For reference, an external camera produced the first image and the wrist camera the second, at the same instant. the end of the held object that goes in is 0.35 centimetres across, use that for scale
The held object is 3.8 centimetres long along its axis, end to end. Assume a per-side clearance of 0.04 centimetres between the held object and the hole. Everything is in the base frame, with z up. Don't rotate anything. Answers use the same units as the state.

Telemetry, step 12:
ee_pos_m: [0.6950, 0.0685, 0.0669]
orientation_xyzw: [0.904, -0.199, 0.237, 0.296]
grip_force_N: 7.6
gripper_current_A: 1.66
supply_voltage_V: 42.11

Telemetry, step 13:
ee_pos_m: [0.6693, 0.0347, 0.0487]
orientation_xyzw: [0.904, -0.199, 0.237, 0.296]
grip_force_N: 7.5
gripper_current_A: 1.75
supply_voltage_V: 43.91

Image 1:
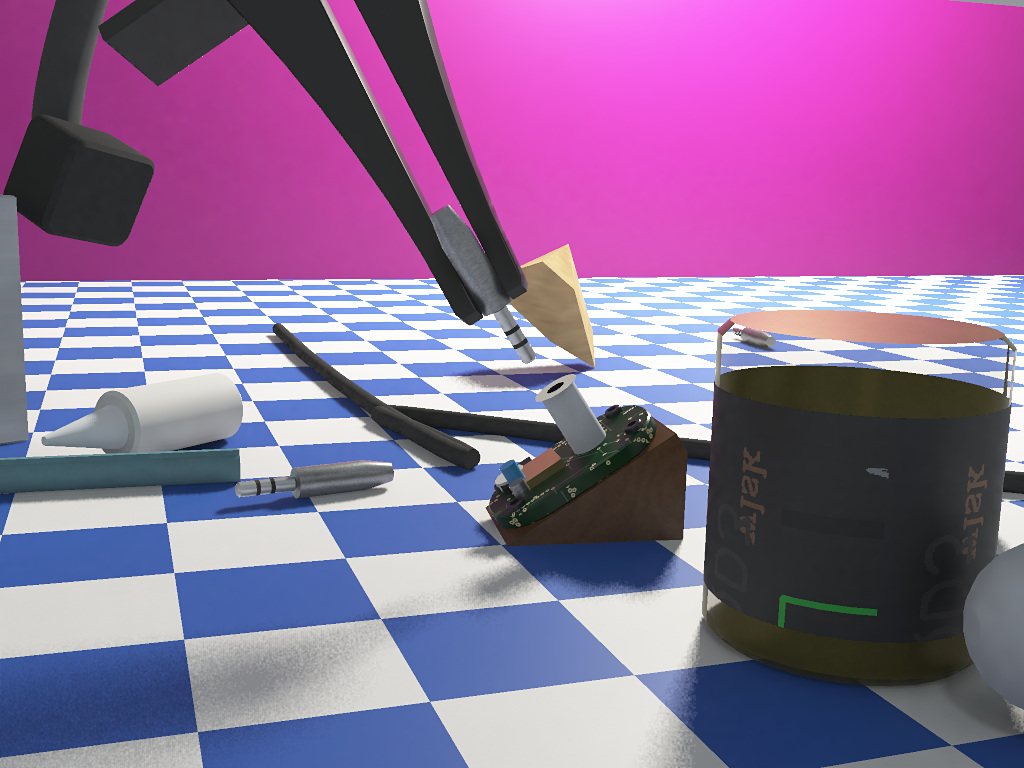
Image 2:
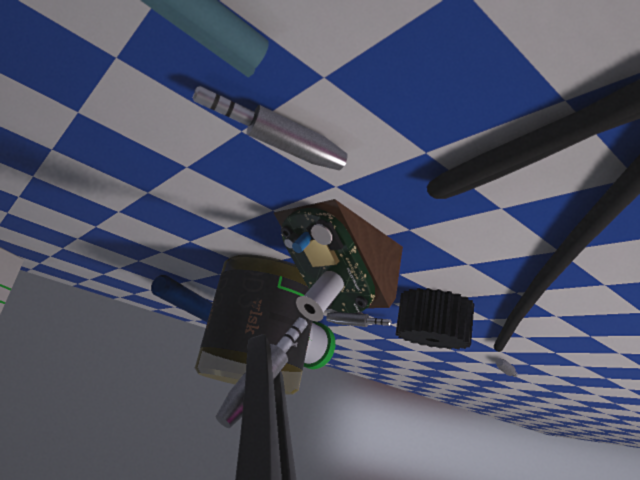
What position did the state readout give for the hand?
[0.6693, 0.0347, 0.0487]

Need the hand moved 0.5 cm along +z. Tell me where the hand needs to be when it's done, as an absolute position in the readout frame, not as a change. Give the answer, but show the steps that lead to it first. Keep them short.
Now at [0.6693, 0.0347, 0.0487]
Move by [0.0000, 0.0000, 0.0050]
x: 0.6693 + 0.0000 = 0.6693
y: 0.0347 + 0.0000 = 0.0347
z: 0.0487 + 0.0050 = 0.0537
Answer: [0.6693, 0.0347, 0.0537]

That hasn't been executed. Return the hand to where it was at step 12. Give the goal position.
[0.6950, 0.0685, 0.0669]
